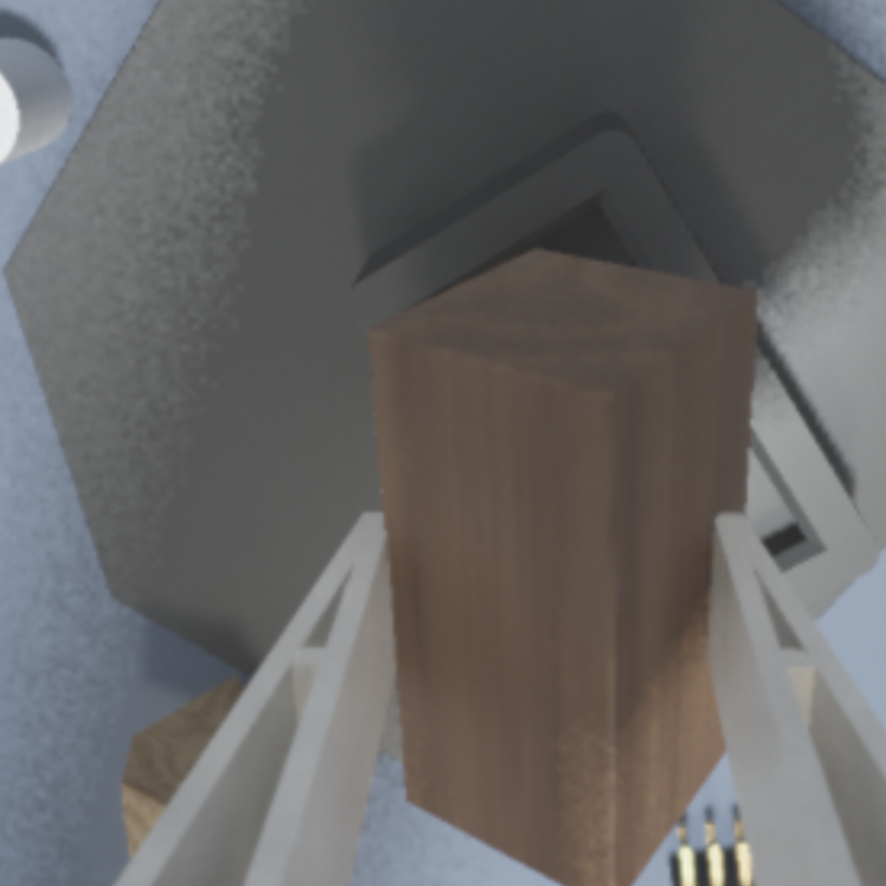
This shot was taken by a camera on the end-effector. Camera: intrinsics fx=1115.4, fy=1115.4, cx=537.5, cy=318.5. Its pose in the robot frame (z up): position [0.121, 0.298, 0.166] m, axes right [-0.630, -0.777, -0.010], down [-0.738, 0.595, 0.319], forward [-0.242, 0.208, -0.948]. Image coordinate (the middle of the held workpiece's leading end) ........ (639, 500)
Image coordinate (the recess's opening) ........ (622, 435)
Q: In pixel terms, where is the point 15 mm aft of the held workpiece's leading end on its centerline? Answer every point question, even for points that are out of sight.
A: (571, 561)
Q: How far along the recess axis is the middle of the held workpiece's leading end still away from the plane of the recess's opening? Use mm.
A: 25.2 mm
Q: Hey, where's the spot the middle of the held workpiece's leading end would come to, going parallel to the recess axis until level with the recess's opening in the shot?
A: (625, 415)
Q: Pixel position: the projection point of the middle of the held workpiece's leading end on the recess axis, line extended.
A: (635, 523)
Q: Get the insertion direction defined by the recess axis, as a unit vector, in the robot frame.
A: [0.00, 0.00, -1.00]
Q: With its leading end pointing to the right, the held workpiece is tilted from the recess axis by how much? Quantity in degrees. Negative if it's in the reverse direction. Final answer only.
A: 33.5
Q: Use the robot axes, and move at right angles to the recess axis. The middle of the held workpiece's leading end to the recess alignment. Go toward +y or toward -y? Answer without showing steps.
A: +y
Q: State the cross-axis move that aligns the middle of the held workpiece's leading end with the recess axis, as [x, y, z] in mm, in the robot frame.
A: [-2.1, 2.2, 0.0]
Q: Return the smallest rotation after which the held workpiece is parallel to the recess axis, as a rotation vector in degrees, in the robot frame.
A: [28, -18, 0]
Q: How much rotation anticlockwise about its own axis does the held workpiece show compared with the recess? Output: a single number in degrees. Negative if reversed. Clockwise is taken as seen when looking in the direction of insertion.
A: -31.9
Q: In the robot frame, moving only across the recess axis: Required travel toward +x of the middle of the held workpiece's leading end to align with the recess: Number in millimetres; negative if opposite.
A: -2.1
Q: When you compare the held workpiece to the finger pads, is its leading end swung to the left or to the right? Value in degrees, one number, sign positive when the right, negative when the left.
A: 33.2
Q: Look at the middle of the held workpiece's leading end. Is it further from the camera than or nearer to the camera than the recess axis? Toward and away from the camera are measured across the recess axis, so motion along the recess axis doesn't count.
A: nearer
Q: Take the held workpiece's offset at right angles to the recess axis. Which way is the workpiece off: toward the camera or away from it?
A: Toward the camera, 2.9 mm.
